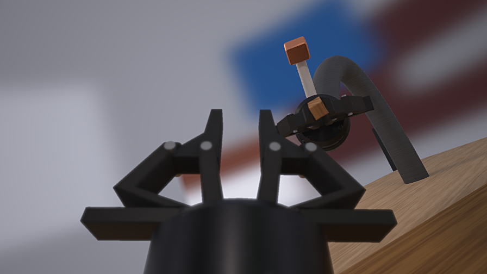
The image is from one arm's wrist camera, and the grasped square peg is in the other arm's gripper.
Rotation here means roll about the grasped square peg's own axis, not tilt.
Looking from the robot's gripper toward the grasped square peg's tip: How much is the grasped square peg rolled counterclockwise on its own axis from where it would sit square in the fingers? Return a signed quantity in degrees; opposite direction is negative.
-13

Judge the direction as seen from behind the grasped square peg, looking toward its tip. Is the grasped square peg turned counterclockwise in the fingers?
No

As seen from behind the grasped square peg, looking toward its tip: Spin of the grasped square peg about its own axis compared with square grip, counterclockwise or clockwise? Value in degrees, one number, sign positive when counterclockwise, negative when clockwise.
-13

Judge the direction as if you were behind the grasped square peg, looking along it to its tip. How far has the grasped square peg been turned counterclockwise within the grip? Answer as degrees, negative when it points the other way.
-13
